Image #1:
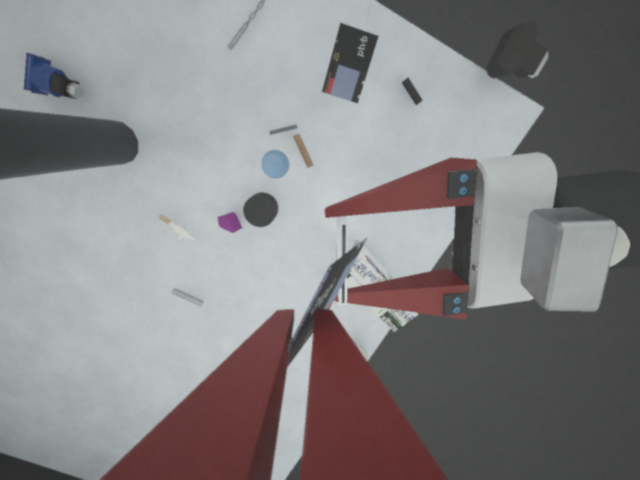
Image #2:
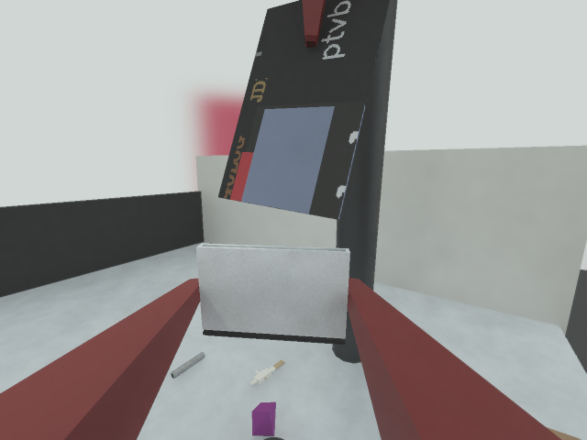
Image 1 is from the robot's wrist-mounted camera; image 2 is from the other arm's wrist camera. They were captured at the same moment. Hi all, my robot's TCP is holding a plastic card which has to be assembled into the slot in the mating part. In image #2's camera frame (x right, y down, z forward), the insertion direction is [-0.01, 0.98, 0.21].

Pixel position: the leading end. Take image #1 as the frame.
(345, 277)
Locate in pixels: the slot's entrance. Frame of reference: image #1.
(343, 265)
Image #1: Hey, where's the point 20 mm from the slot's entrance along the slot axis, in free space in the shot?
(346, 279)
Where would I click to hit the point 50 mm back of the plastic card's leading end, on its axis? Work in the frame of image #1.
(323, 303)
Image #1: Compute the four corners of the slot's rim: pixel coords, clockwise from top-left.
(342, 224), (346, 224), (344, 303), (341, 303)
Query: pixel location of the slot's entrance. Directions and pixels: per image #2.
(272, 247)
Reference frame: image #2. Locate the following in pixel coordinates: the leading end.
(270, 207)
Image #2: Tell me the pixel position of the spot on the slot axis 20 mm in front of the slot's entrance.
(271, 195)
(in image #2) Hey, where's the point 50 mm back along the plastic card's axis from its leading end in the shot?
(302, 80)
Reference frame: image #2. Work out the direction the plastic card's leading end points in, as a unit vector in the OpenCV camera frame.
[-0.24, 0.97, -0.06]
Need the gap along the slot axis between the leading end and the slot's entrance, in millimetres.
15.7 mm
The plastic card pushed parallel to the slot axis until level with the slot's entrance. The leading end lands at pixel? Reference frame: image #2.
(270, 247)
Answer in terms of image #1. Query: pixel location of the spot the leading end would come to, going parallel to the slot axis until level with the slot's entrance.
(343, 266)
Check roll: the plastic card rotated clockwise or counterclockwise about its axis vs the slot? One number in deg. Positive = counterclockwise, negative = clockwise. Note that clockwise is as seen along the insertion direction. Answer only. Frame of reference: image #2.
-26
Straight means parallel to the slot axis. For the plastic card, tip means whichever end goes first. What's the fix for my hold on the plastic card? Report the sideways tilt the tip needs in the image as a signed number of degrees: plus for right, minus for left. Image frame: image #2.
14°
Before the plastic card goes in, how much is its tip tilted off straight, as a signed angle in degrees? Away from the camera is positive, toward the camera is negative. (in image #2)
-15°
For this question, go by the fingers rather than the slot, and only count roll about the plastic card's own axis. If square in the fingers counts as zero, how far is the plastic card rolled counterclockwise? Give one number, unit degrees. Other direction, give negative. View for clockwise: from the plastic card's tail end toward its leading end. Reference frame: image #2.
-27
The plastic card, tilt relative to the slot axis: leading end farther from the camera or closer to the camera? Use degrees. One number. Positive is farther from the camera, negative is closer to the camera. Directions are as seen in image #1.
15
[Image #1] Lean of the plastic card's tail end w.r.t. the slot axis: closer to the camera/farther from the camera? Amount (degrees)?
Closer, 15°
